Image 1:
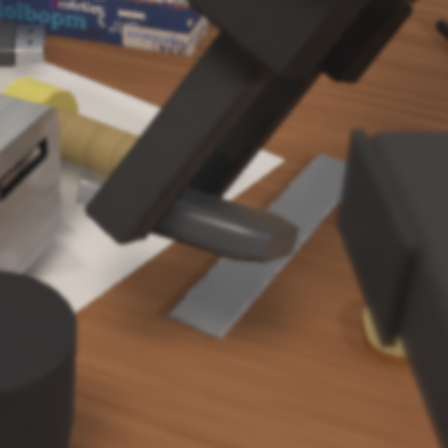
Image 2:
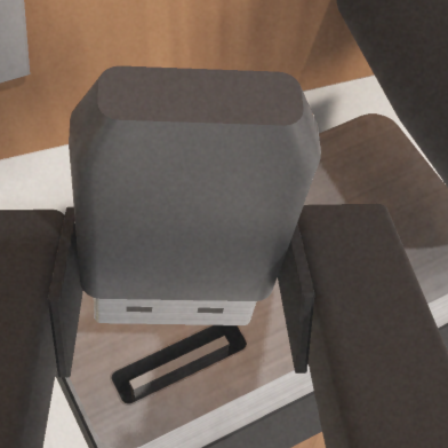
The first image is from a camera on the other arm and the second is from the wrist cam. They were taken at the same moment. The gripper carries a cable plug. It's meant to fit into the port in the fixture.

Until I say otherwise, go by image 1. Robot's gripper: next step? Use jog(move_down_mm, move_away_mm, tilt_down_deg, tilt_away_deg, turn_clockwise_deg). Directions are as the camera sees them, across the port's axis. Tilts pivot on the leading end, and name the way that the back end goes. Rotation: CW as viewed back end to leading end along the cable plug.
jog(0.2, -0.9, -1, 4, -26)
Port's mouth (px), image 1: (23, 168)
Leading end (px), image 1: (100, 188)
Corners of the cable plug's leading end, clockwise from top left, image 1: (79, 179), (125, 175), (120, 197), (74, 203)
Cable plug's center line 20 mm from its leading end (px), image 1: (178, 212)
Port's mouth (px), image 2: (179, 360)
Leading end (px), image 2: (172, 307)
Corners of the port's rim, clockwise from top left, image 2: (108, 374), (231, 316), (249, 346), (124, 406)
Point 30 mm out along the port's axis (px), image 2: (178, 274)
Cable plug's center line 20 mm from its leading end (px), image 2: (182, 234)
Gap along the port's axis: 20.0 mm
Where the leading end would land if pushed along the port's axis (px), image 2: (174, 360)
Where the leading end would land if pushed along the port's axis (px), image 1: (25, 168)
